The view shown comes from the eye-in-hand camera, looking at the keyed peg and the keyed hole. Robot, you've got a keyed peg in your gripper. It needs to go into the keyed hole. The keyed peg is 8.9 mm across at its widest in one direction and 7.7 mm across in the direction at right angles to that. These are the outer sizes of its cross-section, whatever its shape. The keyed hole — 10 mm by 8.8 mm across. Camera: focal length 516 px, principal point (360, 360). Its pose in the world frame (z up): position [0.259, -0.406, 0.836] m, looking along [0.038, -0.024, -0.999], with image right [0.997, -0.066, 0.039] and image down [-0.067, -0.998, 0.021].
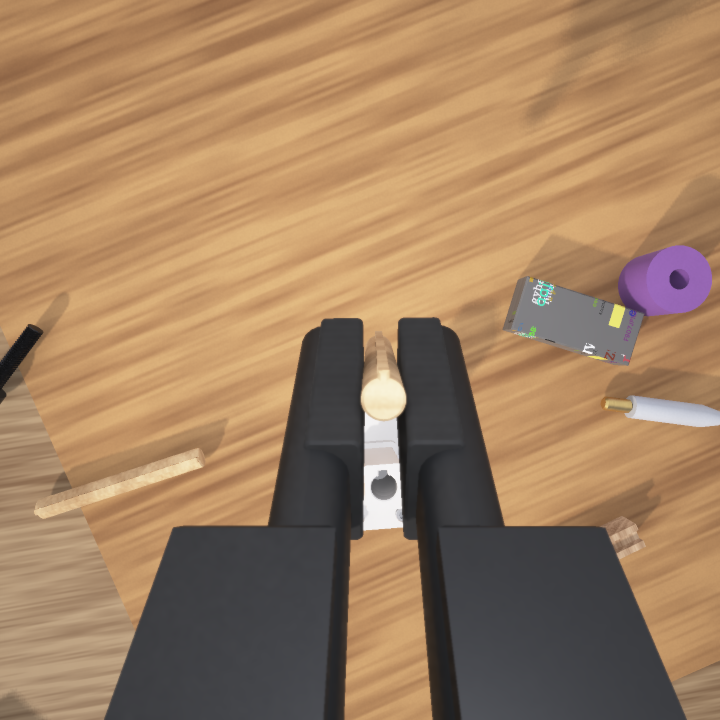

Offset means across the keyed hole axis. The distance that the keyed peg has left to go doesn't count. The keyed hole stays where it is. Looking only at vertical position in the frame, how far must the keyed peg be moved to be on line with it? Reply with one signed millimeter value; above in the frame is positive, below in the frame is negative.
-46 mm
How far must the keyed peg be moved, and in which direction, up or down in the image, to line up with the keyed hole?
46 mm down
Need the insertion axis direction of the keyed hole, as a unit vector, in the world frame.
[0.00, 0.00, -1.00]
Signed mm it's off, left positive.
3 mm
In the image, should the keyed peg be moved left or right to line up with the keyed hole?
Right
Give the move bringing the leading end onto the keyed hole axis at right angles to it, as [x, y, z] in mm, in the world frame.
[0.3, -46.0, 0.0]
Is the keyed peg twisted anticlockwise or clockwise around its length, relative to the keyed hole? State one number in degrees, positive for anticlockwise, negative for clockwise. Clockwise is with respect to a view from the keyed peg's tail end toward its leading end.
-3
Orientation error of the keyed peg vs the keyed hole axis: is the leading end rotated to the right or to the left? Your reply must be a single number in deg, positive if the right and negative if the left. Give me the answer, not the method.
4
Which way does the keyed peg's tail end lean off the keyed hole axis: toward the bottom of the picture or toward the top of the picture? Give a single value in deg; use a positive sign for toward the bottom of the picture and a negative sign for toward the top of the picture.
8
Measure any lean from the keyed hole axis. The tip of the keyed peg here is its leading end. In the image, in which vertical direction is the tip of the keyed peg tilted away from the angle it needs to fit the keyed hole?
Up
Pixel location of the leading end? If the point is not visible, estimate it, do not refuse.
(378, 348)
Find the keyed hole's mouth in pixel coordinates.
(384, 487)
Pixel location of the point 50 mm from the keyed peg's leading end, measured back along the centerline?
(381, 383)
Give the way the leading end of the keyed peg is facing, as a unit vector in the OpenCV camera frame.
[0.02, -0.16, 0.99]
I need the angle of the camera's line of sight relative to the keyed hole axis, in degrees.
16°
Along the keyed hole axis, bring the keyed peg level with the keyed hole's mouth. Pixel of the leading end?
(374, 348)
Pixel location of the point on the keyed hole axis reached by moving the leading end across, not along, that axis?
(389, 504)
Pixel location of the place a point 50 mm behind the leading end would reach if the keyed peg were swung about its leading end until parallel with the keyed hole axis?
(398, 347)
